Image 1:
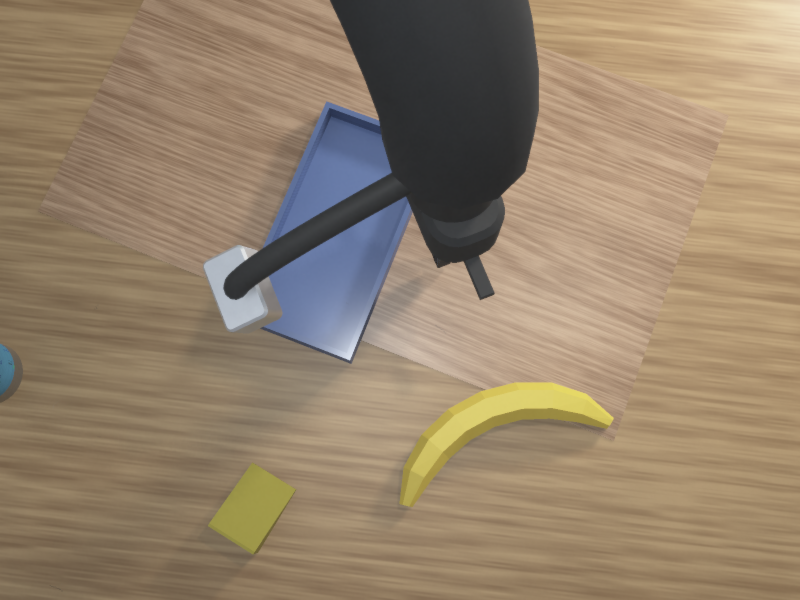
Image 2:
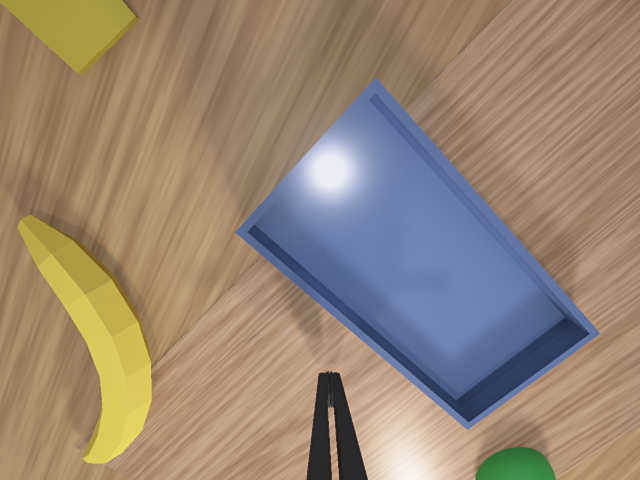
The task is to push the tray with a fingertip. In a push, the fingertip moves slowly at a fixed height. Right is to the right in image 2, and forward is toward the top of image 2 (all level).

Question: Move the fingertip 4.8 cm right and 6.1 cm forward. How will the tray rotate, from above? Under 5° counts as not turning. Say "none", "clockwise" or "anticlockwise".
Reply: none

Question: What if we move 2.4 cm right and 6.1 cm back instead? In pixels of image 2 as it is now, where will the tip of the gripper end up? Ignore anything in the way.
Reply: (365, 457)
